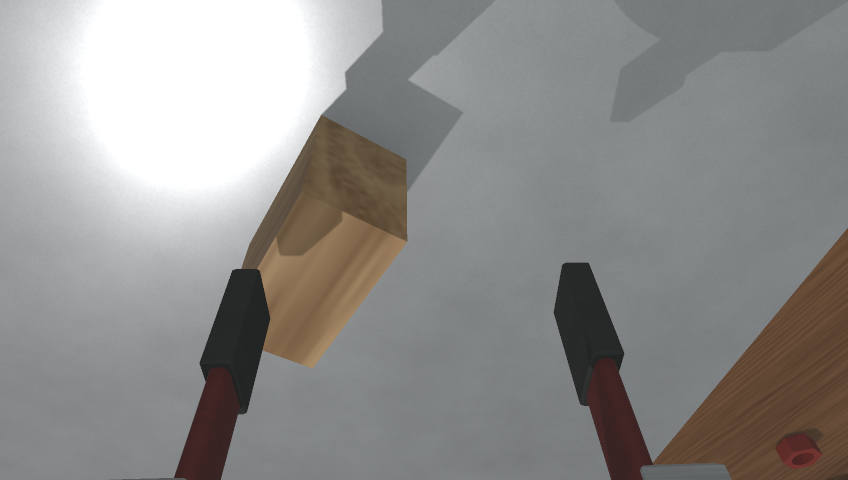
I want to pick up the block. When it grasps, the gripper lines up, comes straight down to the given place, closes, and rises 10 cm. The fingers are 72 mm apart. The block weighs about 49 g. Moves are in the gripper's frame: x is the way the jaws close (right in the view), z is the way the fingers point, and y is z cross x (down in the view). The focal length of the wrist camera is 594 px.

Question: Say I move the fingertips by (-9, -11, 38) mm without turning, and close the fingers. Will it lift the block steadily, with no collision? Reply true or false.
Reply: false

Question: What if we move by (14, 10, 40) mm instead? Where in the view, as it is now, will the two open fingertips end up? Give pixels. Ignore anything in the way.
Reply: (339, 230) and (569, 225)
